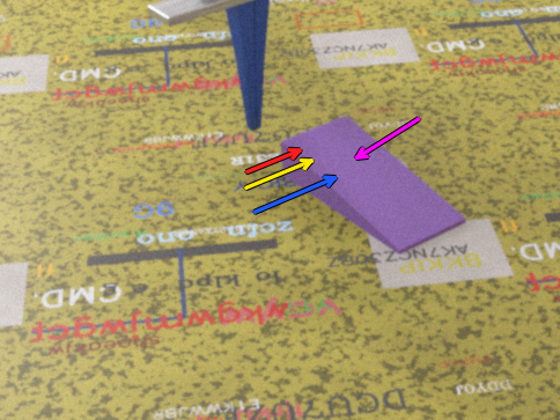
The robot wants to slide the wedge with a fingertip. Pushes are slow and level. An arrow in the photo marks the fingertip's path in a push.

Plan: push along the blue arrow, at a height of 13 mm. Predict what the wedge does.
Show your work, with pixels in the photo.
The push goes from (254, 212) to (334, 177).
In the photo, it goes mostly right.
The center of mass is at (356, 176). Projected to the push's height, it's at (356, 169).
The push's line passes through the center of mass.
Pushing right, through the center of mass, slides it with almost no turn.
Answer: It slides along with almost no turn.
